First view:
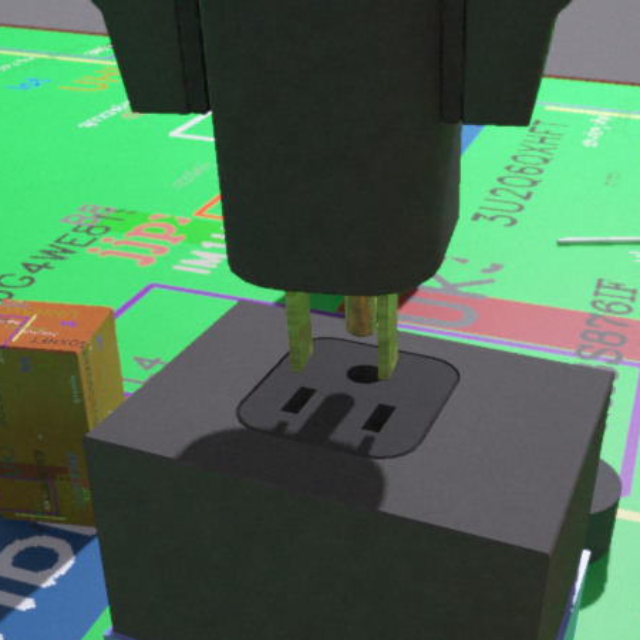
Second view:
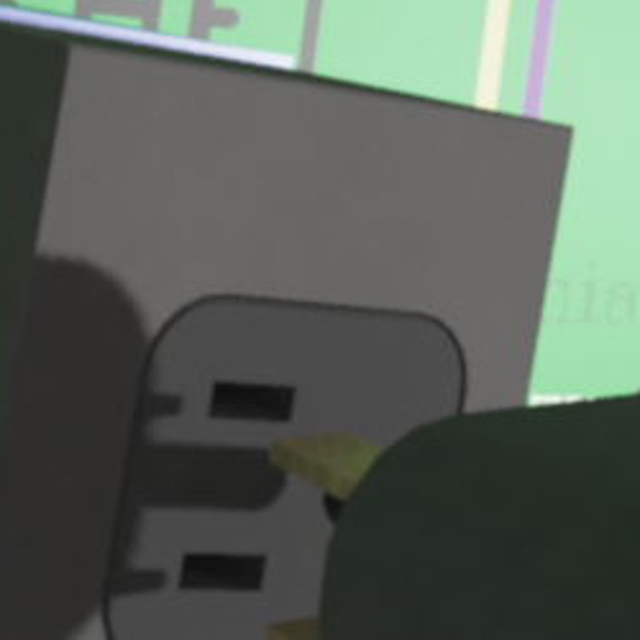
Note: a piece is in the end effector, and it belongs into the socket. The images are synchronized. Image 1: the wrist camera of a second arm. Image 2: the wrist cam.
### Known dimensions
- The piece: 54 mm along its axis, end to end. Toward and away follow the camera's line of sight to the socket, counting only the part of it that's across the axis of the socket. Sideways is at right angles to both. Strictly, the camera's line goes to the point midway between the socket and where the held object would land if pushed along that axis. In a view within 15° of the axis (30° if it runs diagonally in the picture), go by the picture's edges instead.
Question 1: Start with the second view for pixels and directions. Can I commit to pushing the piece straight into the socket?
Not yet. Twist the piece 9° clockwise, as seen from its tail end. Then push it straight in.
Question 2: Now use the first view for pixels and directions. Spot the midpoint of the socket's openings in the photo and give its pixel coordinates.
[351, 392]
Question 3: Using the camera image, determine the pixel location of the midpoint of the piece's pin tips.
[353, 349]
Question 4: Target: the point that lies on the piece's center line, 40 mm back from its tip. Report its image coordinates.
[342, 70]
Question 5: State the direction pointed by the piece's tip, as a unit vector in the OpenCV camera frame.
[0.03, 0.84, 0.54]
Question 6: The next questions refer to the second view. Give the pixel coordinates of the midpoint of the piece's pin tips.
[361, 526]
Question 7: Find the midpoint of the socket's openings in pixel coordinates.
[293, 489]
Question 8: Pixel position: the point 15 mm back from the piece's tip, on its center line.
[524, 613]
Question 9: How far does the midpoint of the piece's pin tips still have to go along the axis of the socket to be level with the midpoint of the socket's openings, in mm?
7 mm
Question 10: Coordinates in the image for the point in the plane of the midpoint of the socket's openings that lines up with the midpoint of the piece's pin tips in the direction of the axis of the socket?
[297, 489]
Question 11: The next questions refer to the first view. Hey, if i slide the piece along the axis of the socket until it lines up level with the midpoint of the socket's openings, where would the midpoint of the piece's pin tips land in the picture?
[352, 390]
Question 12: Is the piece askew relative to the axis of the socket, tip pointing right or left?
right
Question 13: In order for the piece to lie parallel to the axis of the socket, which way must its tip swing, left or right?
left
